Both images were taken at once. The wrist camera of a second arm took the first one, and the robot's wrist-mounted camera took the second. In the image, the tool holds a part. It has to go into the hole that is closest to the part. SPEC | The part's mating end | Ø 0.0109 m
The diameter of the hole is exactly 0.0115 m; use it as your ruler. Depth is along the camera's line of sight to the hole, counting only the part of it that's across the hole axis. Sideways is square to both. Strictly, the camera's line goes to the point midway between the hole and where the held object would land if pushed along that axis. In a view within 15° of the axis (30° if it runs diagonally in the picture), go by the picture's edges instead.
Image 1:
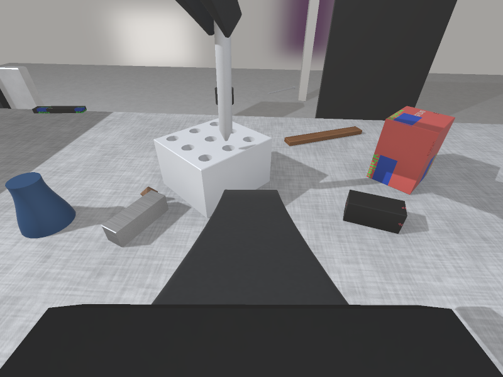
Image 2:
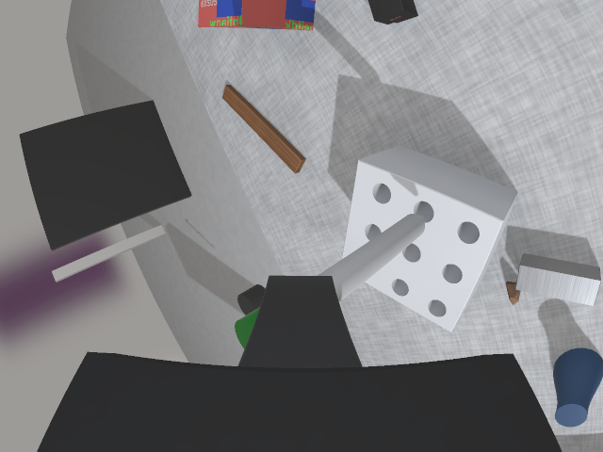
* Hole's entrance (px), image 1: (228, 147)
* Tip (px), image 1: (226, 140)
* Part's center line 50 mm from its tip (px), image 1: (224, 78)
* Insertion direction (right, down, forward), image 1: [-0.01, 0.80, 0.60]
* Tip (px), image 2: (422, 218)
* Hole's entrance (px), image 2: (423, 212)
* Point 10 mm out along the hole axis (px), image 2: (415, 218)
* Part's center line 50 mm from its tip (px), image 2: (366, 260)
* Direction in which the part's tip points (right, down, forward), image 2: [0.68, -0.32, 0.66]
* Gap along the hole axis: 8.8 mm
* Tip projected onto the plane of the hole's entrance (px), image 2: (429, 212)
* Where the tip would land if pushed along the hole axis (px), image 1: (226, 149)
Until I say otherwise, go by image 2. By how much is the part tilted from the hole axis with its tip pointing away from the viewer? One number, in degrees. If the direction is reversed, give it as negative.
1.2
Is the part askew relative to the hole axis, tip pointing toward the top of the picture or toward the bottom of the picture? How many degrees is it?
Down, 0.8°
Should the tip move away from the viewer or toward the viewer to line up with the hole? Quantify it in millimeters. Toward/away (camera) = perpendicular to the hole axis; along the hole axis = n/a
Away, 2.5 mm
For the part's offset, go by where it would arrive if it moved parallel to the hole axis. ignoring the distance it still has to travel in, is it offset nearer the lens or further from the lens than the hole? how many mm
nearer the lens, 2.5 mm
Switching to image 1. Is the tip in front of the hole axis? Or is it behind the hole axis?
In front
